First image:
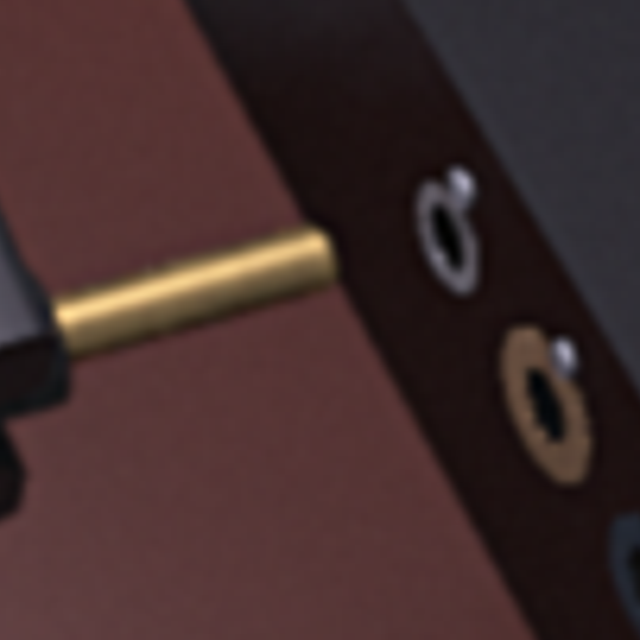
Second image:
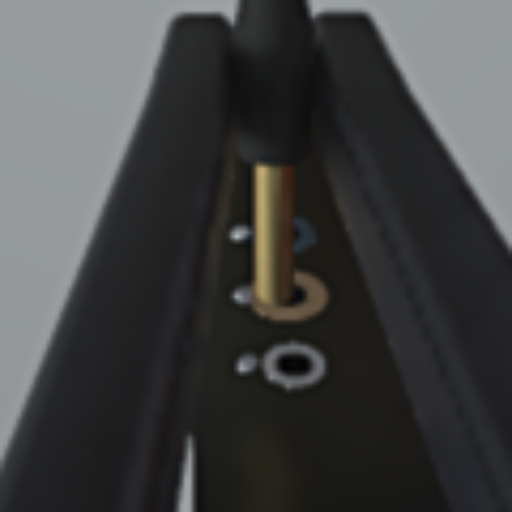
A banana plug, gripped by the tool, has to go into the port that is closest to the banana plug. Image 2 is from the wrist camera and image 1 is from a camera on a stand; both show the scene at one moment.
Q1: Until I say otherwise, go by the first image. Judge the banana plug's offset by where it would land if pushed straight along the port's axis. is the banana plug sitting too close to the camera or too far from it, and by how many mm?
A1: too close to the camera, 2 mm

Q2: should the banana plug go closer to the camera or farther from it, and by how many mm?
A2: farther from the camera, 2 mm

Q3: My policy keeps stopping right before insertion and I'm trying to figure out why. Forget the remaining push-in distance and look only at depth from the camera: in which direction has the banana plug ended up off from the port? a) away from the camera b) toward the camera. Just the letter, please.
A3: b

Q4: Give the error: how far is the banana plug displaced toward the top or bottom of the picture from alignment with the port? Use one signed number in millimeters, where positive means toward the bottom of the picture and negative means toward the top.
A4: -1 mm
